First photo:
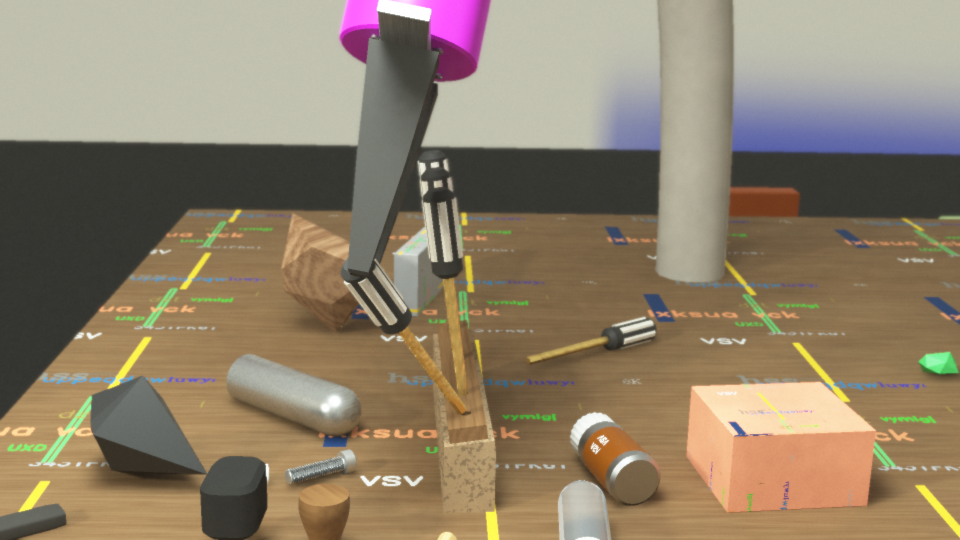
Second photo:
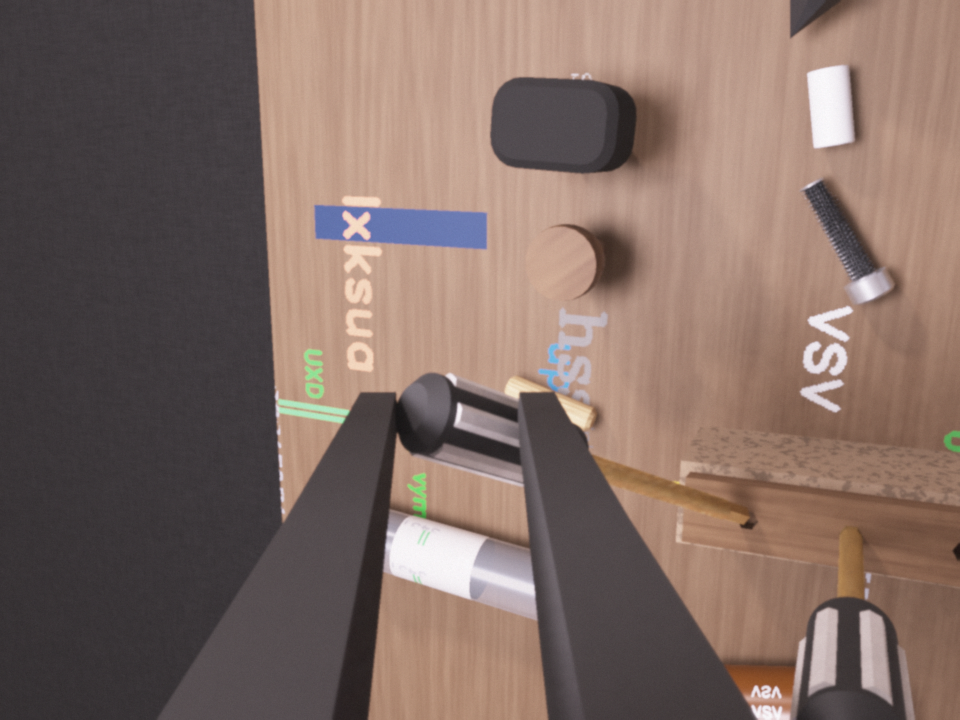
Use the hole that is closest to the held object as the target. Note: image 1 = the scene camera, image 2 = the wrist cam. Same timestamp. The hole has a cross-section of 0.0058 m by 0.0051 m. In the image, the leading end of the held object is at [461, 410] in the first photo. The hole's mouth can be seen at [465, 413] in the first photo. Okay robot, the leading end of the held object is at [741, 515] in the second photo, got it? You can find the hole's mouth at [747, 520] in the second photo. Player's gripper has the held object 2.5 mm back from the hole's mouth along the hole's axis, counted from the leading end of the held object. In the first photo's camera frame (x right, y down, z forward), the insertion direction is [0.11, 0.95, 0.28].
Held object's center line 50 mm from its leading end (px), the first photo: [419, 352]
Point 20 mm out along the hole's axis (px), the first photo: [461, 376]
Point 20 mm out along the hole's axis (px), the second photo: [738, 541]
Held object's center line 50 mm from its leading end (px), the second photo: [630, 479]
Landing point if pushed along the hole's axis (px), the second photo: [742, 512]
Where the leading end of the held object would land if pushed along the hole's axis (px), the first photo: [462, 414]
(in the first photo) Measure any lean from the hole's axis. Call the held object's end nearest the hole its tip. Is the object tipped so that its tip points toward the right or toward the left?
Its tip points toward the right.
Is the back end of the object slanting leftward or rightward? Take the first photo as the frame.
It slants leftward.
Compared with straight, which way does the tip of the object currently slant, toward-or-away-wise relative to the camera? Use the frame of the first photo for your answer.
Away from the camera
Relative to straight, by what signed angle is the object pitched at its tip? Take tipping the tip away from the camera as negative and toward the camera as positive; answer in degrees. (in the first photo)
-28.1°
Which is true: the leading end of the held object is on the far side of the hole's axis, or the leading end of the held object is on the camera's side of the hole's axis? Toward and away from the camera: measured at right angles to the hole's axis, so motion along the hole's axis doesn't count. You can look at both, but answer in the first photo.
Camera's side
